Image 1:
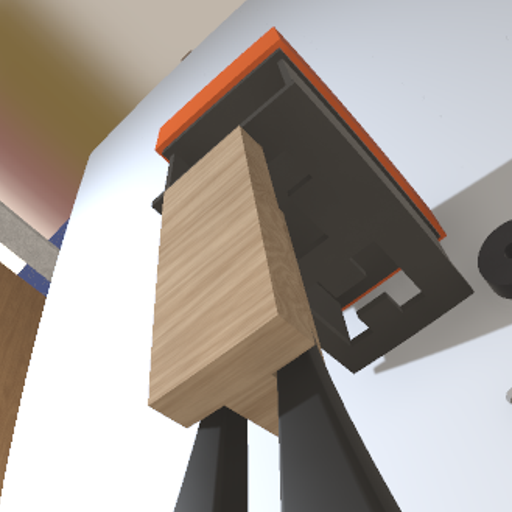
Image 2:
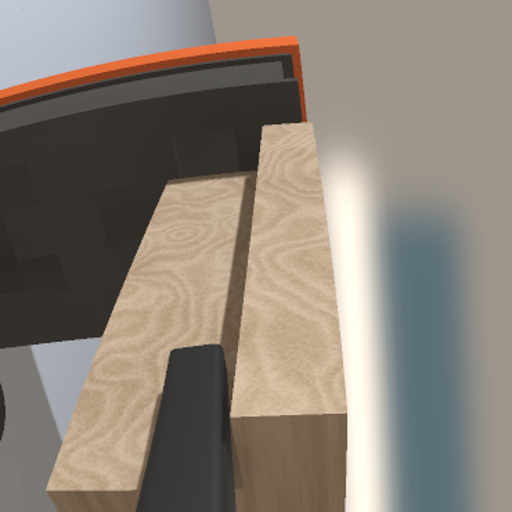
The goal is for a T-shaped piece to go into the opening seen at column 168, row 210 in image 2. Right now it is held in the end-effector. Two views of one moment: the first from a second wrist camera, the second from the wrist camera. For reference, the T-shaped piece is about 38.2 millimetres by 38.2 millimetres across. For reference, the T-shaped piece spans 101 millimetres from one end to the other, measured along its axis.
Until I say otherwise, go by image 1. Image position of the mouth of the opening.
[279, 218]

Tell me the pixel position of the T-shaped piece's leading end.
[236, 192]

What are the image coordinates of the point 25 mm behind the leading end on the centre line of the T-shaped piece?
[241, 227]

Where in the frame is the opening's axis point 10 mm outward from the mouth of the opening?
[281, 232]

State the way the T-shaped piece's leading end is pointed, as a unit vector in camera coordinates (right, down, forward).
[-0.10, -0.48, 0.87]

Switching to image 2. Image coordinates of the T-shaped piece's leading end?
[244, 196]

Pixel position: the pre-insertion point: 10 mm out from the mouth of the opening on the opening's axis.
[162, 225]

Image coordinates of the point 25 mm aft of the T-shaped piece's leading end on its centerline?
[238, 239]

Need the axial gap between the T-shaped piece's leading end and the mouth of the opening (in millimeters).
3.4

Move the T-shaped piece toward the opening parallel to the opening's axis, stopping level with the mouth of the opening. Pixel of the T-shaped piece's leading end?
[245, 191]

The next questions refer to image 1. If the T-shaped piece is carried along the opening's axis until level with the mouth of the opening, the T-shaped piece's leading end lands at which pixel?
[236, 188]

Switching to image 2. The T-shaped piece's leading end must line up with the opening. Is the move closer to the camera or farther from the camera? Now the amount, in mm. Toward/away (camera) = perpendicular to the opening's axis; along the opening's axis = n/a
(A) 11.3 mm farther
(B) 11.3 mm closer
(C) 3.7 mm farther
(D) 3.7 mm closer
A

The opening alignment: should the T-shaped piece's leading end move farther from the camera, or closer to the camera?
Farther

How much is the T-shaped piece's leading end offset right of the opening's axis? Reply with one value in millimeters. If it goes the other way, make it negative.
+18.9

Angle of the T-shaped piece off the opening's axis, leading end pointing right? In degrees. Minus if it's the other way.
0

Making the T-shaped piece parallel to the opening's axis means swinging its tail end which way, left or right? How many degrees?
0°
